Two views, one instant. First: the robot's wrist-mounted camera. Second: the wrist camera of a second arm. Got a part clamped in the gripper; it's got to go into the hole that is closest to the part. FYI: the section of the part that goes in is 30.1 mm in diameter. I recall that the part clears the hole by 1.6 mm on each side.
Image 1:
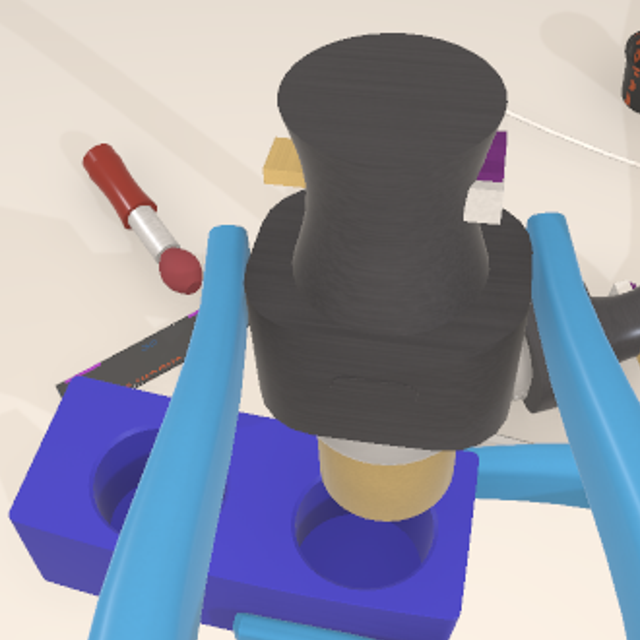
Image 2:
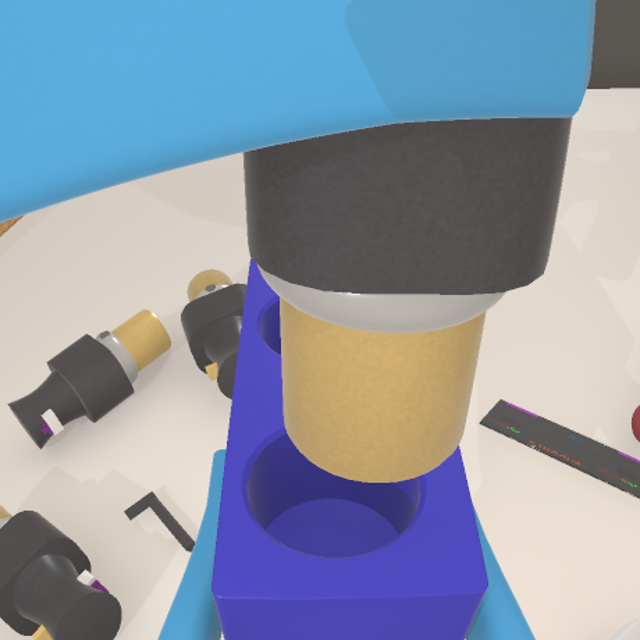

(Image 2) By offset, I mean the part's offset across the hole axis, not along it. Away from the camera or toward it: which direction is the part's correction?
Away from the camera.

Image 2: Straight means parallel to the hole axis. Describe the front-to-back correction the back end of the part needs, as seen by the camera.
Leaning toward the camera

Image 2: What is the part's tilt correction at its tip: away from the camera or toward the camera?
The tip needs 4° away from the camera.

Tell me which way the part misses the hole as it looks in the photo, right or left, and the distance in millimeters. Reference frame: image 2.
Right, 6.3 millimeters

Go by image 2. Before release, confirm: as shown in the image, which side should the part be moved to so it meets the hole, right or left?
Left
